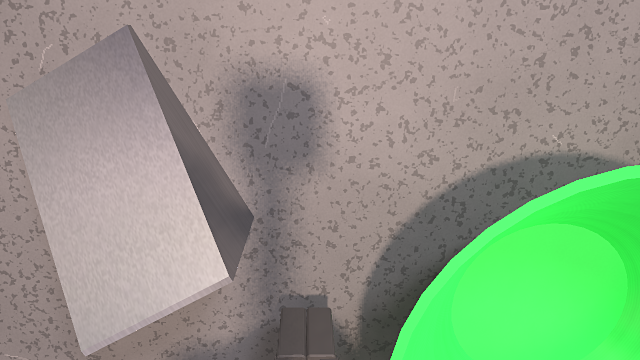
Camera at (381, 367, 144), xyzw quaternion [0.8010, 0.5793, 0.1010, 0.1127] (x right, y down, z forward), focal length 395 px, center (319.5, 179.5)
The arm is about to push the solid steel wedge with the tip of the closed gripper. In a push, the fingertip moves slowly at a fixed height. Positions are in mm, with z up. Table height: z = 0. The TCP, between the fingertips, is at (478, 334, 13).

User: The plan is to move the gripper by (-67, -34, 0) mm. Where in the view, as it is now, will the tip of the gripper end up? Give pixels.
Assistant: (154, 206)

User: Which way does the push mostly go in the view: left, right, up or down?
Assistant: left

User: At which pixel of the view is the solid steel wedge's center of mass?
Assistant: (141, 201)

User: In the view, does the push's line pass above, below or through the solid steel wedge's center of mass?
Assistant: Through it

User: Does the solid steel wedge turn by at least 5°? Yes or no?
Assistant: No
